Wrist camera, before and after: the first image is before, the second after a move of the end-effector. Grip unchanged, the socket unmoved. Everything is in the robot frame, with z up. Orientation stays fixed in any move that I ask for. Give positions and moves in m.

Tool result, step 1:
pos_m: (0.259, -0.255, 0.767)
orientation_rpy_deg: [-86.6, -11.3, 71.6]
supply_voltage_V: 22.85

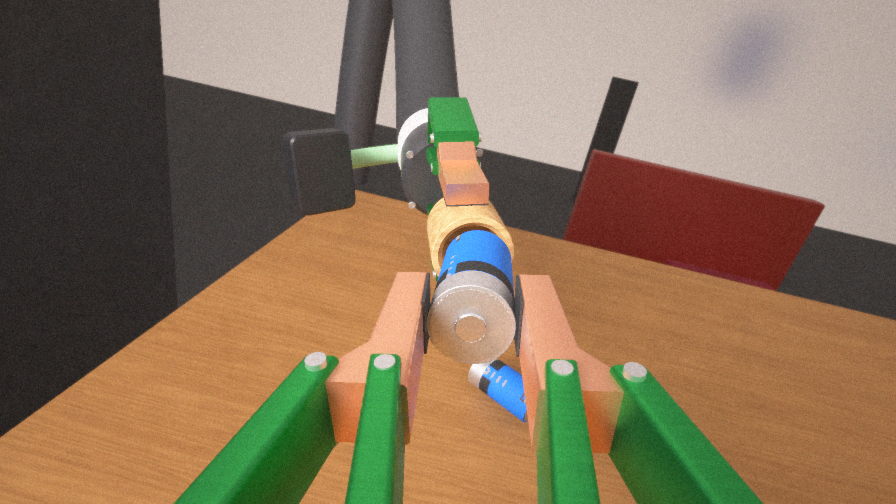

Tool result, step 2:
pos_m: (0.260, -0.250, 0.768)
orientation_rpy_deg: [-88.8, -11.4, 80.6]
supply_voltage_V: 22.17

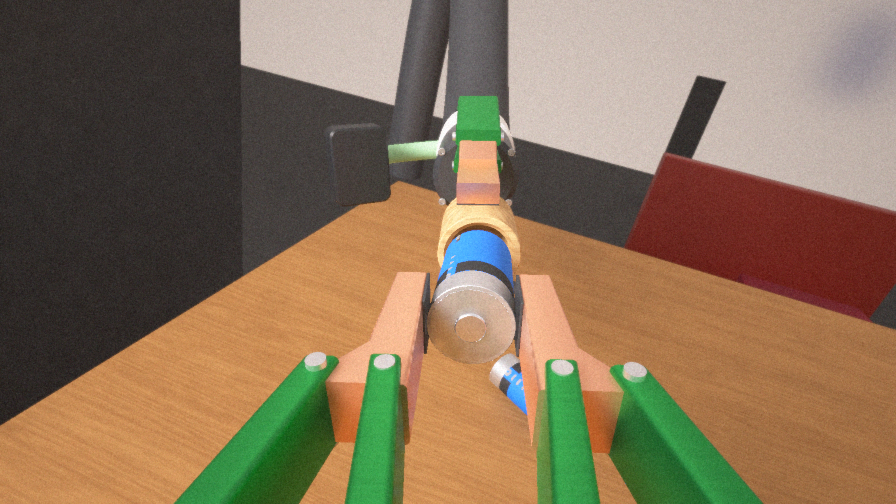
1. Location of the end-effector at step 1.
(0.259, -0.255, 0.767)
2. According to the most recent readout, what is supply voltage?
22.17 V
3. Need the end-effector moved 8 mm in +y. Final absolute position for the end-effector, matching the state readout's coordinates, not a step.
(0.260, -0.242, 0.768)
